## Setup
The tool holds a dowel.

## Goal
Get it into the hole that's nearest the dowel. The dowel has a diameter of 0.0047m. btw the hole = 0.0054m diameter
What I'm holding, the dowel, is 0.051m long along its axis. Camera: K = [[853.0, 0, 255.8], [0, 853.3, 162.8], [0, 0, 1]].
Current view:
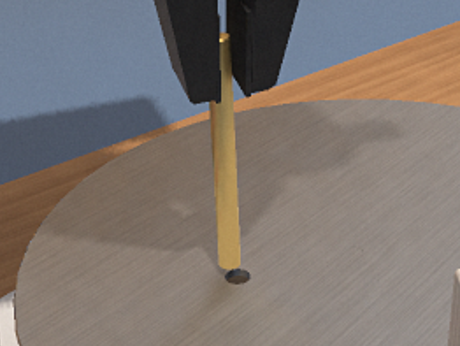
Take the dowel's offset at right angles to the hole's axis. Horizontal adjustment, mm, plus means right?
1.5 mm

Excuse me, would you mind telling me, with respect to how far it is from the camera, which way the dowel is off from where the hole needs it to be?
Too far from the camera

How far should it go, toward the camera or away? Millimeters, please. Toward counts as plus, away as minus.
+1.6 mm
